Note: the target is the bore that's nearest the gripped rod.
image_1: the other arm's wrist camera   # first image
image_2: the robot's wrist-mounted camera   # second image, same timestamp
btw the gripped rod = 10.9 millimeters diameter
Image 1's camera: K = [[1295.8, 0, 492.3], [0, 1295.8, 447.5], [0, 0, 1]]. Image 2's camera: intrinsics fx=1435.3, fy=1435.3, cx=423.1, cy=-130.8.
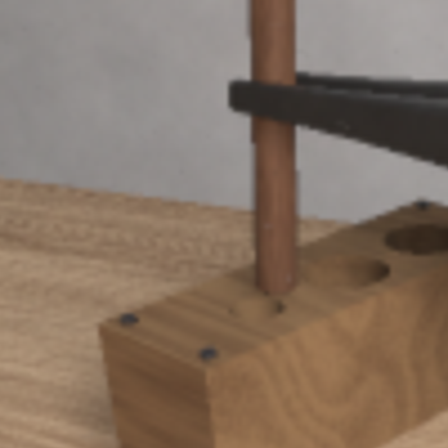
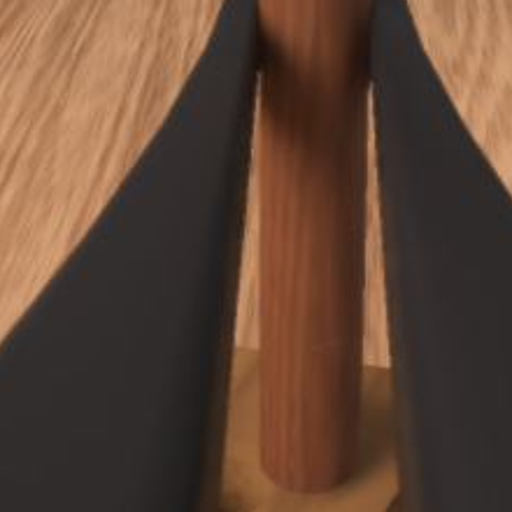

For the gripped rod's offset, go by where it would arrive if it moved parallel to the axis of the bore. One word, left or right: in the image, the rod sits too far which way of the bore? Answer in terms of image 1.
right
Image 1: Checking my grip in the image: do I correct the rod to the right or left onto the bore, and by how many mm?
Left, 5.5 mm
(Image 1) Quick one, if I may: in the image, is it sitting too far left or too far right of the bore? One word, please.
right
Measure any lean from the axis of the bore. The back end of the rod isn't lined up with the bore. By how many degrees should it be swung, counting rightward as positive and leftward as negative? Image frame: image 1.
-4.6°
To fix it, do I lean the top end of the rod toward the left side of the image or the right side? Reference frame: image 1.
Left side
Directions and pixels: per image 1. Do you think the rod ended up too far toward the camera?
No
